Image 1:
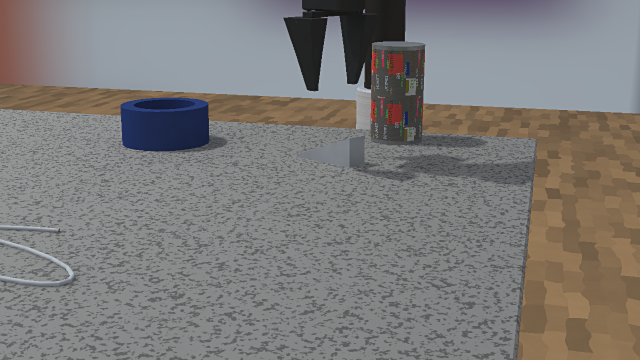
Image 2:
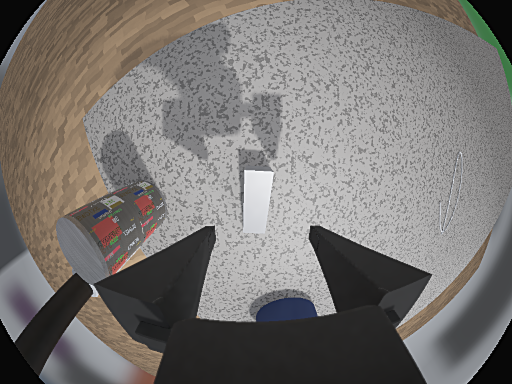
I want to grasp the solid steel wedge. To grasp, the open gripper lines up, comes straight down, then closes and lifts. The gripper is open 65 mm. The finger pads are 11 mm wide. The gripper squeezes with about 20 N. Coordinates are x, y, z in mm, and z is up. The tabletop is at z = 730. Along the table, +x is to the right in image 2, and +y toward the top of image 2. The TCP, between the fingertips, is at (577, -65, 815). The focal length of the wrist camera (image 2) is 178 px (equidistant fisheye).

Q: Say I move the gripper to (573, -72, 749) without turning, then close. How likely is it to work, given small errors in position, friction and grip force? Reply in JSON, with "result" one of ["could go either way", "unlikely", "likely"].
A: {"result": "could go either way"}
